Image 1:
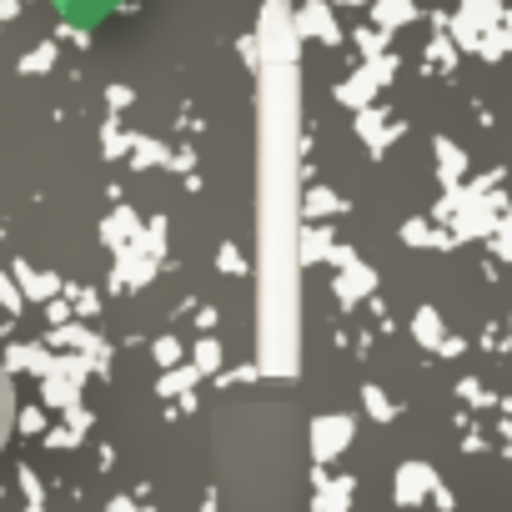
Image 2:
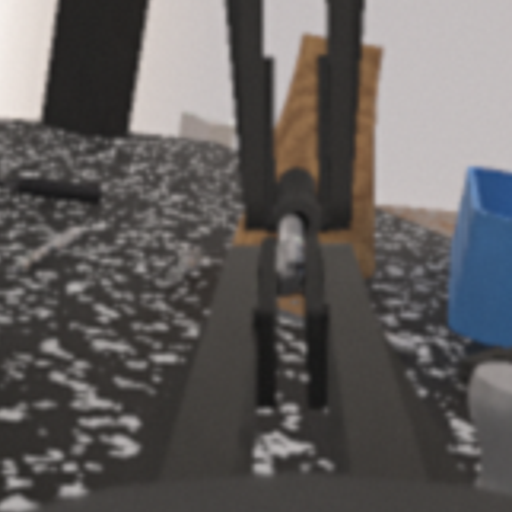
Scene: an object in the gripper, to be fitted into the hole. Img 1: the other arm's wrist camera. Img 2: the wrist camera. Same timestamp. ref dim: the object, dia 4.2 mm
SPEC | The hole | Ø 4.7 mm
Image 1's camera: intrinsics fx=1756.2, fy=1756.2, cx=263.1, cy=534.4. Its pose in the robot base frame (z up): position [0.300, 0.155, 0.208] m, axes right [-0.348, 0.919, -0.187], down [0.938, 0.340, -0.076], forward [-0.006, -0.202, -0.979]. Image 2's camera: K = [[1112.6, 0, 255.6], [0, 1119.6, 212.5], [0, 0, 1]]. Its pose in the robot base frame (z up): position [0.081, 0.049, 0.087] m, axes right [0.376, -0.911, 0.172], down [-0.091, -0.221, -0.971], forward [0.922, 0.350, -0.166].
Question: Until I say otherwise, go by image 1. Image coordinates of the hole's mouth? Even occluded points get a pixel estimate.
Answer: [263, 409]
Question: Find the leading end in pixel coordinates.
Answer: [278, 383]
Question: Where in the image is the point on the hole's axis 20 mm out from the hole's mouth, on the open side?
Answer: [263, 199]
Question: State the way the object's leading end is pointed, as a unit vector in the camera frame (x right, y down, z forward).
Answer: [0.00, 1.00, -0.02]
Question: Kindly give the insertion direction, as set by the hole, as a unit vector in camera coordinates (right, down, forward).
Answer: [0.00, 0.99, -0.10]
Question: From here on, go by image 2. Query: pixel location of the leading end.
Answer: [291, 226]
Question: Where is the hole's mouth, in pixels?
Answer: [297, 222]
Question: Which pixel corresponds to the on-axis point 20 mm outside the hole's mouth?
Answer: [298, 245]
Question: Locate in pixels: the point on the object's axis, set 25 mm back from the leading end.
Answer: [291, 243]
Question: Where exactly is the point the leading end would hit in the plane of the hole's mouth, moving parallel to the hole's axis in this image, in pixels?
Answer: [291, 223]
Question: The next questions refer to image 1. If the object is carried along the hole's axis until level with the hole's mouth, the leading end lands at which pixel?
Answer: [278, 410]
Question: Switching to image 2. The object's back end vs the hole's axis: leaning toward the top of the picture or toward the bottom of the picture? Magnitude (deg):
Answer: 4.7° up
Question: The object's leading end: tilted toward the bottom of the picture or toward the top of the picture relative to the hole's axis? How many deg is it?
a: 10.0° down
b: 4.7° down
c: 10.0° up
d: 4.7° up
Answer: b
